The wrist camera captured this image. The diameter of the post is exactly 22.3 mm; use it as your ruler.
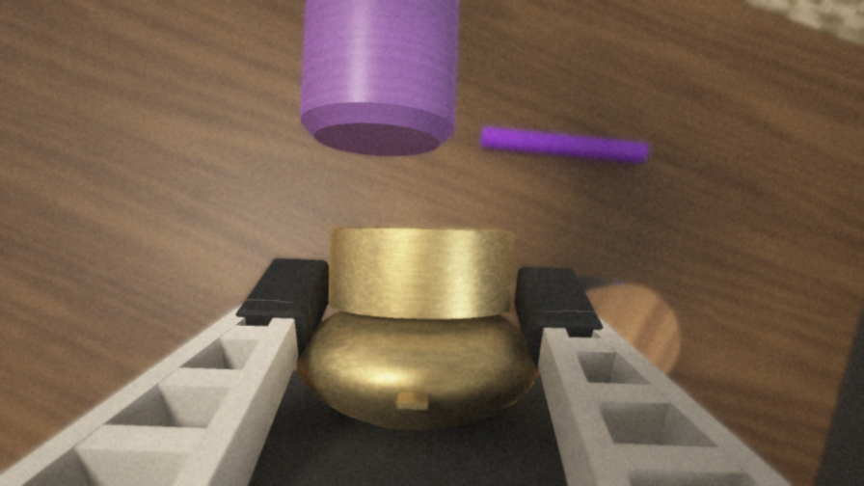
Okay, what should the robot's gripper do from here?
Swing the gripped piece's rear end 3° to the near side, pivoting on its leading end. Shift the gripped piece 7.0 mm left and 3.4 mm to the near side. Then push it straight on.
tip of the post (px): (378, 141)
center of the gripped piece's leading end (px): (421, 230)
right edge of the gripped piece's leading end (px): (509, 232)
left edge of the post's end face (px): (314, 138)
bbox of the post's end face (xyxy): [314, 122, 439, 156]
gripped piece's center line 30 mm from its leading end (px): (417, 426)
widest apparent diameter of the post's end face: 125 px
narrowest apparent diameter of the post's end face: 33 px
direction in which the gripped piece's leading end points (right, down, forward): [0.02, -1.00, 0.00]
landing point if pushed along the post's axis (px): (424, 149)
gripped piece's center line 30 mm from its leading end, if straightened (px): (414, 430)
